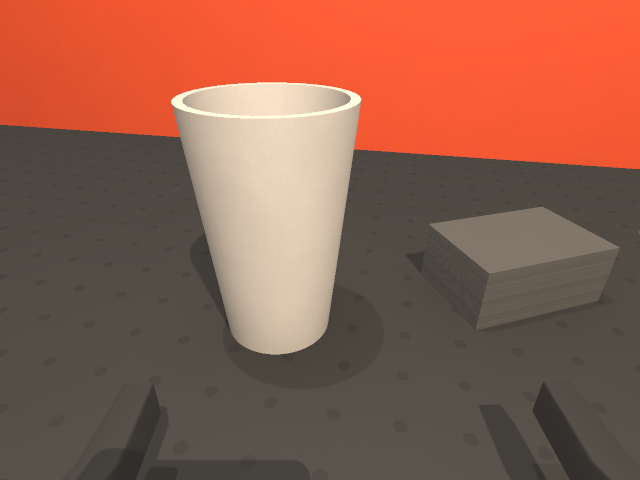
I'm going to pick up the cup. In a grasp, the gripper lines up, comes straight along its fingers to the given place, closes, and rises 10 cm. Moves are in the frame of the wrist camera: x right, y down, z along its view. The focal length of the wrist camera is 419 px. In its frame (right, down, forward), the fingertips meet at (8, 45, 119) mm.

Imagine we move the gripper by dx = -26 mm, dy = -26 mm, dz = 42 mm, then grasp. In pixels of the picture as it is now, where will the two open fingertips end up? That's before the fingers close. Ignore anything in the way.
(131, 289) and (412, 289)

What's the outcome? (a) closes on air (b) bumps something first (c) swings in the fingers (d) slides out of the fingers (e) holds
d

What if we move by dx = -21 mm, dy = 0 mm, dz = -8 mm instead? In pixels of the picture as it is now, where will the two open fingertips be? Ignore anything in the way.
(67, 409) and (474, 407)
